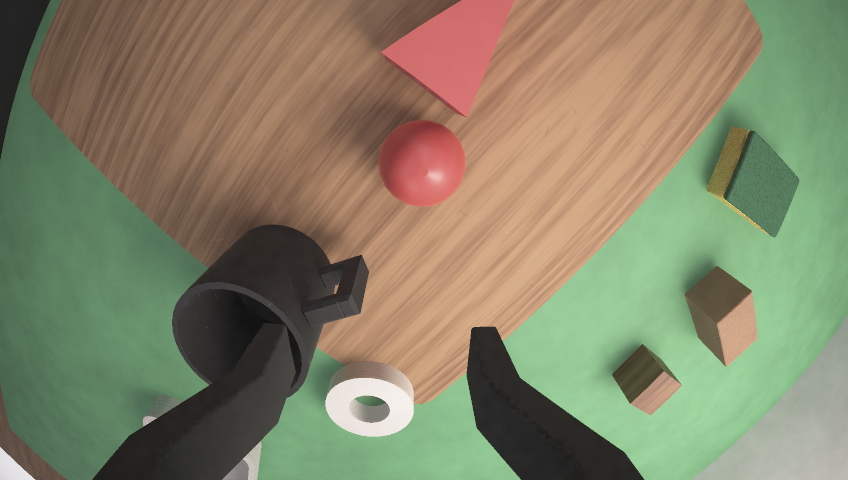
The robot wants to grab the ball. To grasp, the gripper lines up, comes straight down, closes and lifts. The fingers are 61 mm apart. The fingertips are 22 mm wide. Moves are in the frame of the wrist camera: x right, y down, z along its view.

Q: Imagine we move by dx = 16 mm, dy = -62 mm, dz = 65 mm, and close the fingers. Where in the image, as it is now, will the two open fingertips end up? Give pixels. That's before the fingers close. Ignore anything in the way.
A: [363, 192] and [485, 194]

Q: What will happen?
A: It slips out of the fingers as they lift.

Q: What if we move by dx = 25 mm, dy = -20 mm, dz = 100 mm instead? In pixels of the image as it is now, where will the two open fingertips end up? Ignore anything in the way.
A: [387, 270] and [490, 270]

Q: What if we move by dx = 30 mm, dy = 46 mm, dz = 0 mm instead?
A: [380, 468] and [541, 459]

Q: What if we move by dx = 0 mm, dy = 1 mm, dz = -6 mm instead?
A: [284, 358] and [470, 361]

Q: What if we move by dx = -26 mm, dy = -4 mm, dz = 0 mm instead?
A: [224, 334] and [390, 343]

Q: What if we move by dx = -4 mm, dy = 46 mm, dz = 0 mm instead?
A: [292, 460] and [452, 465]

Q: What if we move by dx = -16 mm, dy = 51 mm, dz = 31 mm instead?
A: [290, 432] and [421, 437]

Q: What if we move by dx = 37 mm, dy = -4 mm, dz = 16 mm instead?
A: [400, 330] and [556, 326]

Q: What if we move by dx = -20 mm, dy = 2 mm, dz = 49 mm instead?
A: [287, 324] and [414, 327]
